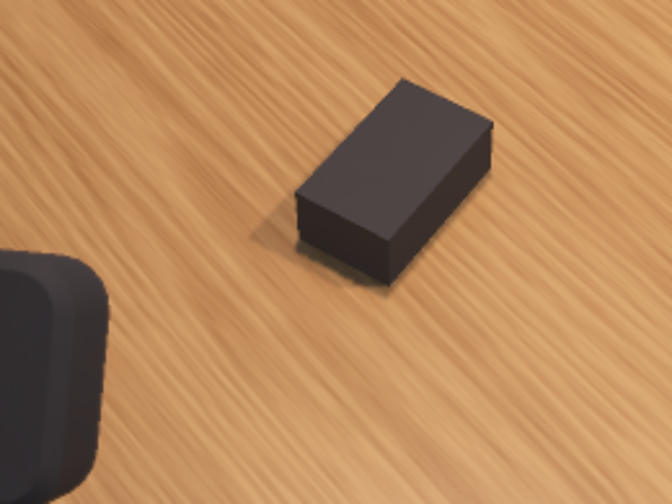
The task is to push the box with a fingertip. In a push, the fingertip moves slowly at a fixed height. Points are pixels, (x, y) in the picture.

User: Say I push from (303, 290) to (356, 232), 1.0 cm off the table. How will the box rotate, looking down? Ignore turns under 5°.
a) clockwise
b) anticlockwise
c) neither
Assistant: c
